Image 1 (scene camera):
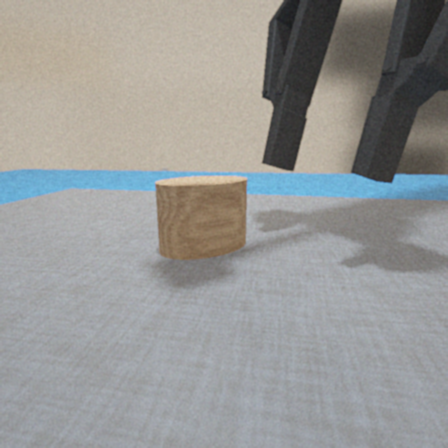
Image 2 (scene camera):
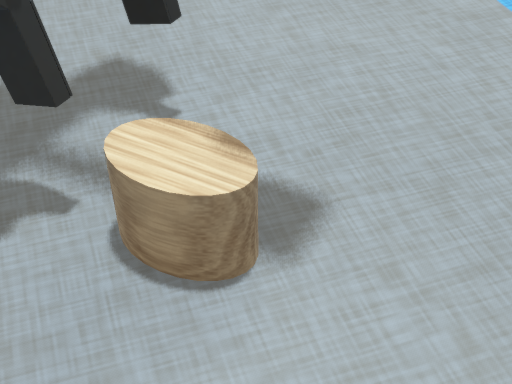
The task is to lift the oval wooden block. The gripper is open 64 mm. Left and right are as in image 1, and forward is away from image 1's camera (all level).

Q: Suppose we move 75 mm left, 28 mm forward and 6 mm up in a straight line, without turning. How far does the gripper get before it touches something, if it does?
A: All the way
